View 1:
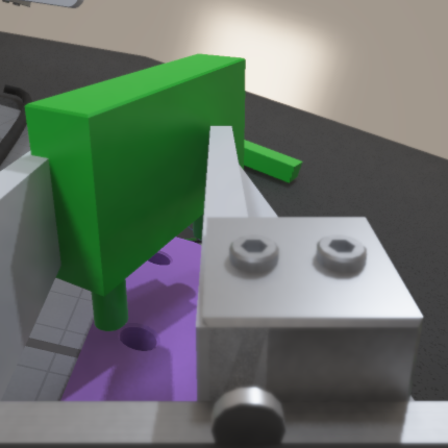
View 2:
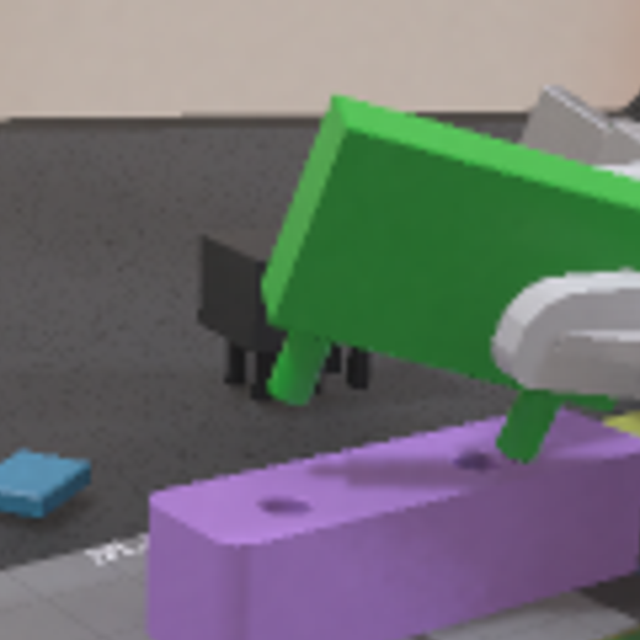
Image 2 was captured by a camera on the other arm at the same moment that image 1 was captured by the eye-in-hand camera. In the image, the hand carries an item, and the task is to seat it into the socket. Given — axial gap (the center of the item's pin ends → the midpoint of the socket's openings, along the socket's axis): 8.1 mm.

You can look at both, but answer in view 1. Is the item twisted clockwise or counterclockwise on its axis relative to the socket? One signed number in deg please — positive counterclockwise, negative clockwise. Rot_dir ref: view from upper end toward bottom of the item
-28
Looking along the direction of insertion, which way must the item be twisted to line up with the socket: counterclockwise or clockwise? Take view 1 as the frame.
counterclockwise
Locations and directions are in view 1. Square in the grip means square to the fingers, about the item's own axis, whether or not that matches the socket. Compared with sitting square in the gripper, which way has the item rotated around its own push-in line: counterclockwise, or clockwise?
It has rotated clockwise, by 28 degrees.
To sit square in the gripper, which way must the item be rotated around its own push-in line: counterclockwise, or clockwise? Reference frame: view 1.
It must be rotated counterclockwise, by 28 degrees.
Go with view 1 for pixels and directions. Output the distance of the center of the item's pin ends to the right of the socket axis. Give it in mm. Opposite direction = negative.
2.3
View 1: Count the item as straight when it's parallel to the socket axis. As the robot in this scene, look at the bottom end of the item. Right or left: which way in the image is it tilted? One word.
right
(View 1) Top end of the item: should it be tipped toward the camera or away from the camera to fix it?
away
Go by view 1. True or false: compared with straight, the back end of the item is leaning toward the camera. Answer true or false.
true
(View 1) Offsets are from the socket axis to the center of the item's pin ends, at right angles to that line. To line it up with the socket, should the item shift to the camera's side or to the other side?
the other side
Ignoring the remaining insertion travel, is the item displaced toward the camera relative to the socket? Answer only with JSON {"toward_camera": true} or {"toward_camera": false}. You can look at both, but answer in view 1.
{"toward_camera": true}
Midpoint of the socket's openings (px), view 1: [149, 290]
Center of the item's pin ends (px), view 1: [165, 272]
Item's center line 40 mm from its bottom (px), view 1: [158, 108]
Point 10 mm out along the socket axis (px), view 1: [160, 254]
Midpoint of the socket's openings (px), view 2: [384, 482]
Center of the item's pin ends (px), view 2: [402, 424]
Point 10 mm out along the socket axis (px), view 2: [387, 421]
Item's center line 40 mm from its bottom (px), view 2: [499, 200]
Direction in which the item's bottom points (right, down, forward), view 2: [-0.29, 0.84, 0.45]
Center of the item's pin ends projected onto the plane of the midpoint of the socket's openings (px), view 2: [399, 472]
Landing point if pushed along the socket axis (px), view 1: [155, 302]
